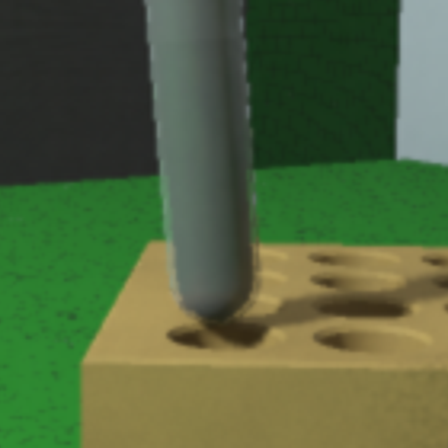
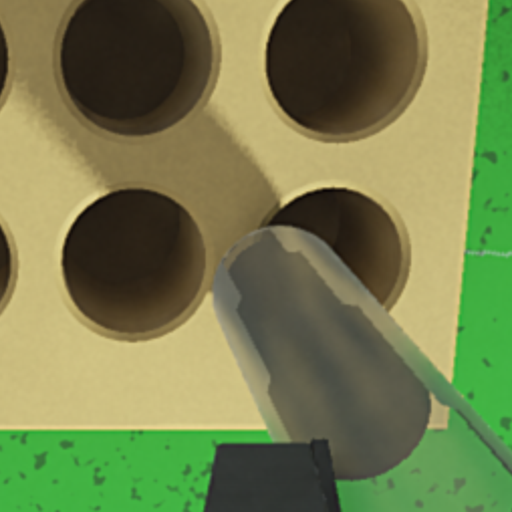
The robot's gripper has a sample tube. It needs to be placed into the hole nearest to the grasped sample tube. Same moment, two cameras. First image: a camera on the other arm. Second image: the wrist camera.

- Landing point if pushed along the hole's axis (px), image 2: (267, 276)
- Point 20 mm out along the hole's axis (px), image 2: (363, 289)
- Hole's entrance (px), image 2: (329, 262)
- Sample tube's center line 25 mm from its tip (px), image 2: (304, 333)
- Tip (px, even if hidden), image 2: (267, 276)
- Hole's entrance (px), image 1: (226, 335)

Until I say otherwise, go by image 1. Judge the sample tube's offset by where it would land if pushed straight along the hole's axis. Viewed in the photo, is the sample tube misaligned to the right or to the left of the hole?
Left
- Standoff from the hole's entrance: 0.0003 m

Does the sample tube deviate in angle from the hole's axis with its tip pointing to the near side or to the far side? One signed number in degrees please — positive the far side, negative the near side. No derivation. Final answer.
+1
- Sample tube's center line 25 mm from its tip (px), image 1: (208, 186)
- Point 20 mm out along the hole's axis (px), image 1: (228, 222)

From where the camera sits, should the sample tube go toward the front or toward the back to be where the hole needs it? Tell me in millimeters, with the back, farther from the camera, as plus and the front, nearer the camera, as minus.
-8.1 mm

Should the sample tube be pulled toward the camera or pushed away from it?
pulled
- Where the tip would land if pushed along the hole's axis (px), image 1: (218, 324)

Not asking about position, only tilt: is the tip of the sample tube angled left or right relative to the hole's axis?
Right

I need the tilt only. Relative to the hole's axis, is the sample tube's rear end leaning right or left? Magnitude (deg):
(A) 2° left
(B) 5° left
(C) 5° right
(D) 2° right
B
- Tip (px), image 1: (218, 323)
